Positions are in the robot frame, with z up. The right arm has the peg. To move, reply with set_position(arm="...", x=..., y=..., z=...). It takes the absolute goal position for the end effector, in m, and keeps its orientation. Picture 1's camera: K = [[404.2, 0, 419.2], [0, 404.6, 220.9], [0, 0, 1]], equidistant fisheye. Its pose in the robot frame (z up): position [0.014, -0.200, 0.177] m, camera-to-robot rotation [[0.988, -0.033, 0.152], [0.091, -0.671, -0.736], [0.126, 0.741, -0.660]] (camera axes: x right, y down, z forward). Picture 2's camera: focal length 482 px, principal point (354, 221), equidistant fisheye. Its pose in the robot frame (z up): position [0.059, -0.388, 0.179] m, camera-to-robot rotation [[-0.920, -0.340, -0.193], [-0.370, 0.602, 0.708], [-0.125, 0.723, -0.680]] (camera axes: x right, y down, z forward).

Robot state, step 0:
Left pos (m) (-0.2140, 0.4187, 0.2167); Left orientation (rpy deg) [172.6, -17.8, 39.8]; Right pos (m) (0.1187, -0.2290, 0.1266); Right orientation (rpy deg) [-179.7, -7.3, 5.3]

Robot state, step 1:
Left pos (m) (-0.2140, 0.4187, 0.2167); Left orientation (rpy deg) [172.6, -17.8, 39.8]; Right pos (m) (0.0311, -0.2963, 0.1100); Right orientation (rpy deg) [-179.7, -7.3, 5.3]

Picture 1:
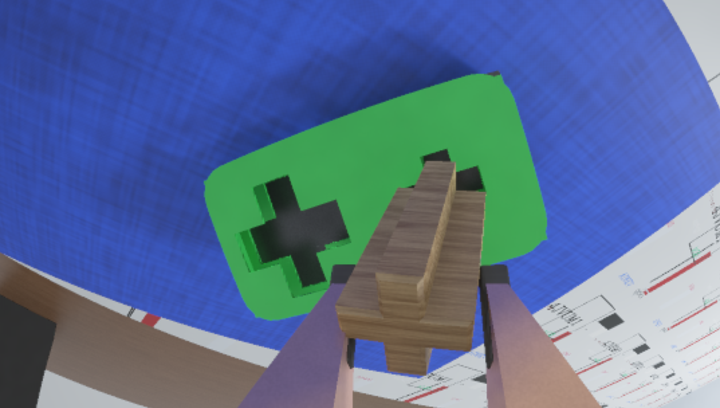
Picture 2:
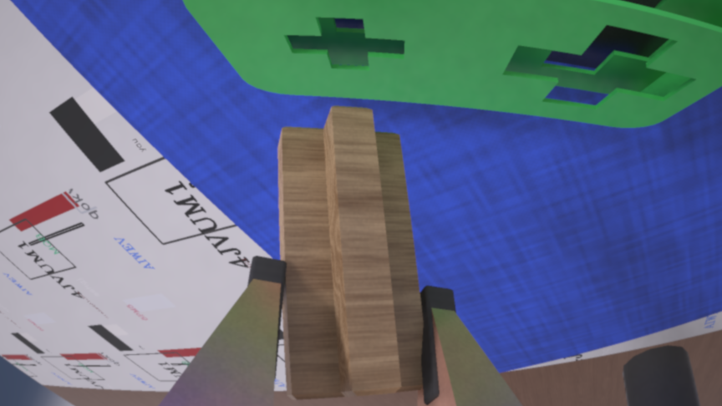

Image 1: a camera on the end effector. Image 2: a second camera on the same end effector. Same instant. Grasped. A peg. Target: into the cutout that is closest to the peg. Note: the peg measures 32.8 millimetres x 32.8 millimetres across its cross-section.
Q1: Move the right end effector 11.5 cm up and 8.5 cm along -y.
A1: set_position(arm="right", x=0.0311, y=-0.3813, z=0.2250)
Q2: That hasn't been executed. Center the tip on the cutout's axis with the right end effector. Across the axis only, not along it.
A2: set_position(arm="right", x=0.0319, y=-0.2960, z=0.1100)
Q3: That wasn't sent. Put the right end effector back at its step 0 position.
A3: set_position(arm="right", x=0.1187, y=-0.2290, z=0.1266)
